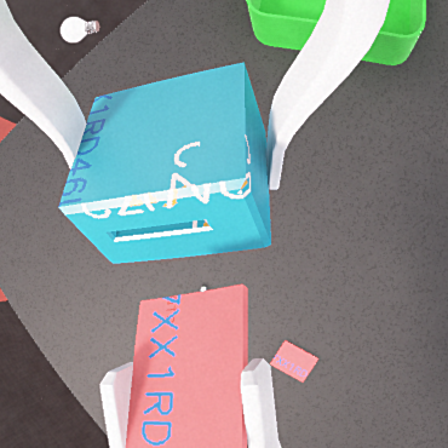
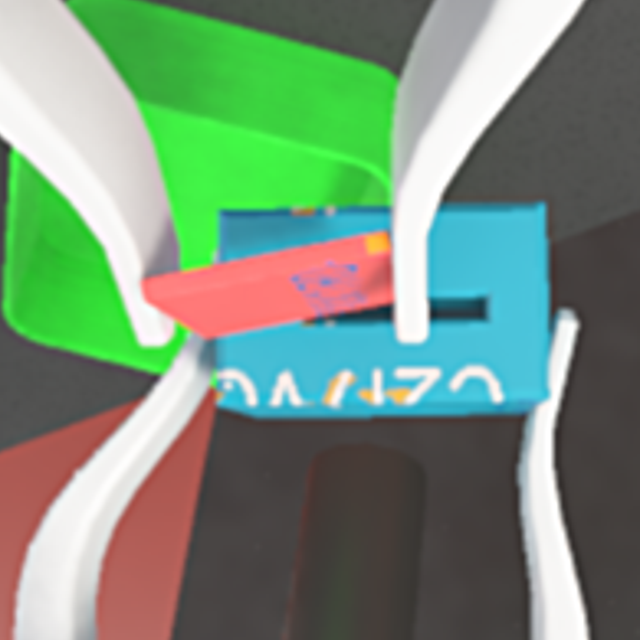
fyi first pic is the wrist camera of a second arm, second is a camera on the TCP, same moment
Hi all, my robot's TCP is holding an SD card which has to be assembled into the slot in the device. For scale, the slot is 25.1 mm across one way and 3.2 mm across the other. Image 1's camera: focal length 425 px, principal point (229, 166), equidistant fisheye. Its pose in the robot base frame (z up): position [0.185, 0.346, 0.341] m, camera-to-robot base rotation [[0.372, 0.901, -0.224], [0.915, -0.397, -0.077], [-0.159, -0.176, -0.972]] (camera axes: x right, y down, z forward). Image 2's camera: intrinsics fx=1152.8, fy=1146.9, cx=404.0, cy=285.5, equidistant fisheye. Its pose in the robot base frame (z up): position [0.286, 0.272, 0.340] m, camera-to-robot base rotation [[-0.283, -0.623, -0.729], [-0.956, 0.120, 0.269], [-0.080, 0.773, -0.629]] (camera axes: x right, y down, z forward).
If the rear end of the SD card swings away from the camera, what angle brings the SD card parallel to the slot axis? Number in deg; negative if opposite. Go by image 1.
0
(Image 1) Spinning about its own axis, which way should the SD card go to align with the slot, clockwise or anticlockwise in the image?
It should go clockwise.
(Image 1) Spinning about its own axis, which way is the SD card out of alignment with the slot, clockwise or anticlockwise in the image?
It's out anticlockwise.
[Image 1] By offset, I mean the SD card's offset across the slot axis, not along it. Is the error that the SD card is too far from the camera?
No
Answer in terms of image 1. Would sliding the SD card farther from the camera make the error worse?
No
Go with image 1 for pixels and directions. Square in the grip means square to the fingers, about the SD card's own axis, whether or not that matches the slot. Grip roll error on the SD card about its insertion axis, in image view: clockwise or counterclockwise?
counterclockwise
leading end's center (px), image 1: (191, 295)
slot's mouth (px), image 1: (157, 231)
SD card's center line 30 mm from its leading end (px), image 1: (182, 443)
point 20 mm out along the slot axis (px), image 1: (147, 309)
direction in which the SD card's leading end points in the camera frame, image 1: [0.02, -0.76, 0.65]
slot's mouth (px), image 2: (394, 308)
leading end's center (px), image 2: (301, 311)
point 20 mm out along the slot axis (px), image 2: (390, 286)
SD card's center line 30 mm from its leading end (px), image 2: (267, 269)
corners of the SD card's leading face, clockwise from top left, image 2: (203, 321), (397, 283), (400, 300), (206, 338)
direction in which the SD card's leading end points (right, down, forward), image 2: [0.02, 0.15, 0.99]
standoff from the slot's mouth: 18.5 mm
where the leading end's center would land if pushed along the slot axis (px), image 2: (315, 328)
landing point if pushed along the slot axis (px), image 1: (196, 220)
